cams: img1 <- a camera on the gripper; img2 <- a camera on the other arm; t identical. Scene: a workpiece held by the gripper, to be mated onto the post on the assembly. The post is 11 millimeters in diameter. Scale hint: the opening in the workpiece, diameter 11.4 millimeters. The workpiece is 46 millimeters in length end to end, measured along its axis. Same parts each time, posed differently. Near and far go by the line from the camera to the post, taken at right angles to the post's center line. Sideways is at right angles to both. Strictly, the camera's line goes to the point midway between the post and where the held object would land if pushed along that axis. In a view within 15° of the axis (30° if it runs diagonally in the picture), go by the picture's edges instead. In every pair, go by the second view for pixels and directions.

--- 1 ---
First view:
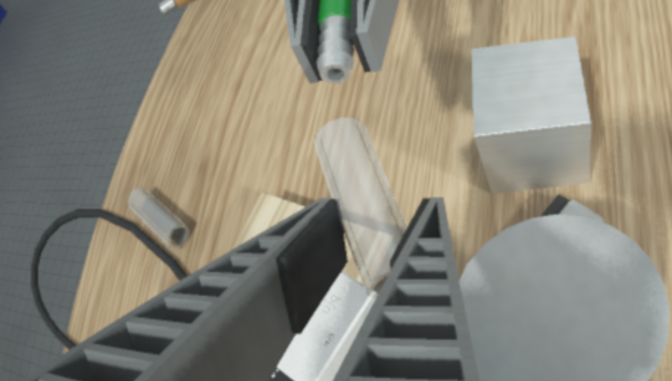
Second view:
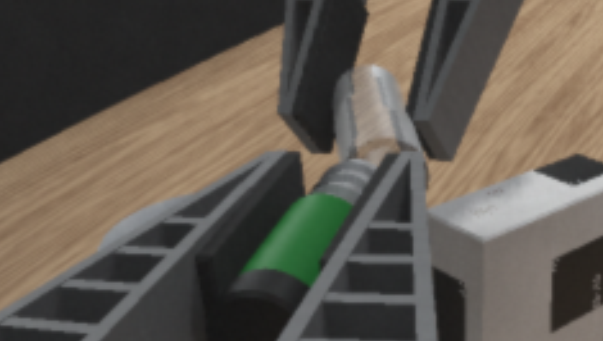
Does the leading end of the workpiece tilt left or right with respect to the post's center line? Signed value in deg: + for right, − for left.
17
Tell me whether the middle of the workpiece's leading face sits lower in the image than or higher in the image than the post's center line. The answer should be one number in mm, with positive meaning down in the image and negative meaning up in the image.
5.6
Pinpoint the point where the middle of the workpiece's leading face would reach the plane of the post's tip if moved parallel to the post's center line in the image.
(361, 220)
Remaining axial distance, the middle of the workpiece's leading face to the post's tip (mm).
17.4 mm

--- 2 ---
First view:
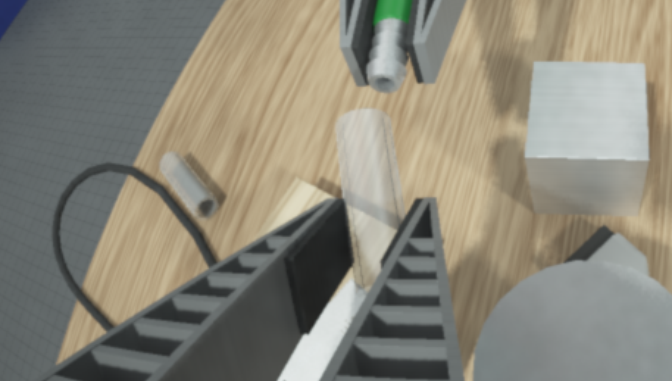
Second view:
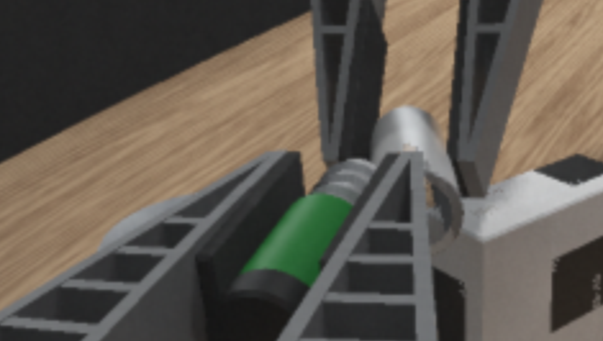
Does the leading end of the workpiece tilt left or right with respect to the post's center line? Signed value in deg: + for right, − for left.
9
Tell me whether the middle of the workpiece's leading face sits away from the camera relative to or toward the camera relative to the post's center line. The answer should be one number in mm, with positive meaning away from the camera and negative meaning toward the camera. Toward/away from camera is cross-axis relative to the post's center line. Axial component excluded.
3.0
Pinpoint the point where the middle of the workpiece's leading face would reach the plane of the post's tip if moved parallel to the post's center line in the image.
(408, 233)
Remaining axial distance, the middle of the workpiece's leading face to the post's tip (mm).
7.1 mm

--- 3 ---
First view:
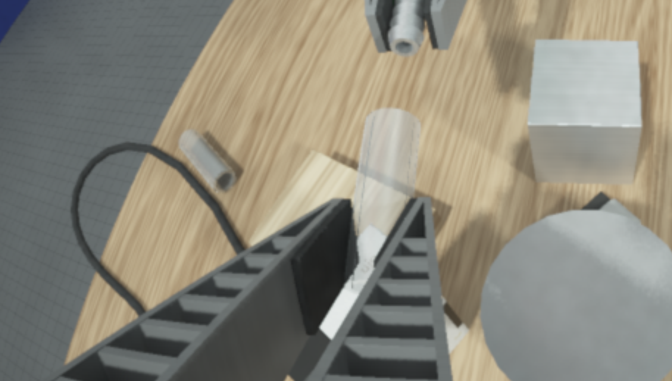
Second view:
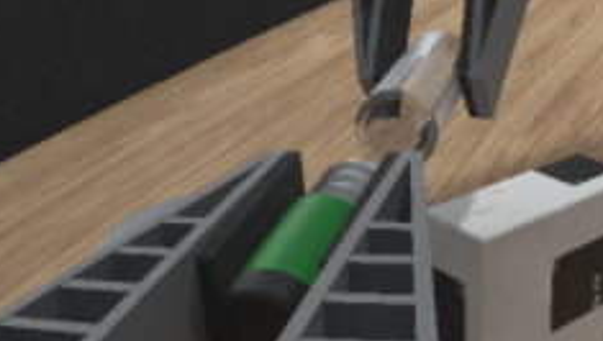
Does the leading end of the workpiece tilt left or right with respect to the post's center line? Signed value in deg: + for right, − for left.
0
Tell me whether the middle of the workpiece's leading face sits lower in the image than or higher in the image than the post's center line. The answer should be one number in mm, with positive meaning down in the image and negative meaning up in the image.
0.0
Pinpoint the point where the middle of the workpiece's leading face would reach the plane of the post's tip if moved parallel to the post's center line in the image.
(359, 186)
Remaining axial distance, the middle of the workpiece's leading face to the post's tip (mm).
26.6 mm

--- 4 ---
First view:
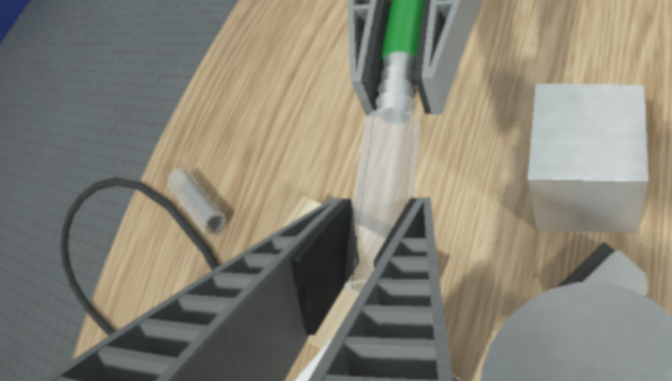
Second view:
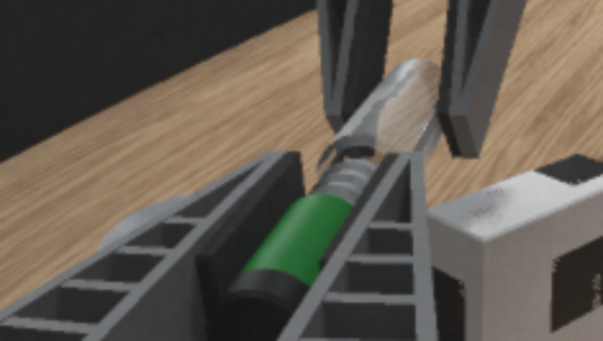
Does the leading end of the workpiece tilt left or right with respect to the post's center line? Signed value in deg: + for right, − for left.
0
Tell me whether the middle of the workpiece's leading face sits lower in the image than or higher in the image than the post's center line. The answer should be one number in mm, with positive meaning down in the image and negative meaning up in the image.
0.0
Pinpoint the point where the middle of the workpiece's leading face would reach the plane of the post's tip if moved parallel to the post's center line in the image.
(359, 186)
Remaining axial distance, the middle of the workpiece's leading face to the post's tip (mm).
2.1 mm
